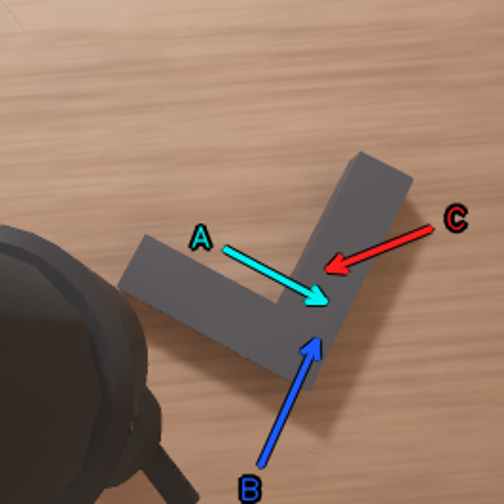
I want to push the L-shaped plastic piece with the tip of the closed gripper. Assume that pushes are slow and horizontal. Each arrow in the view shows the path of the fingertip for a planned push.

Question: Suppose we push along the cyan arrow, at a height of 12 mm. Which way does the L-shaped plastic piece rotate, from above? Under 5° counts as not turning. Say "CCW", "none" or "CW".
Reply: none
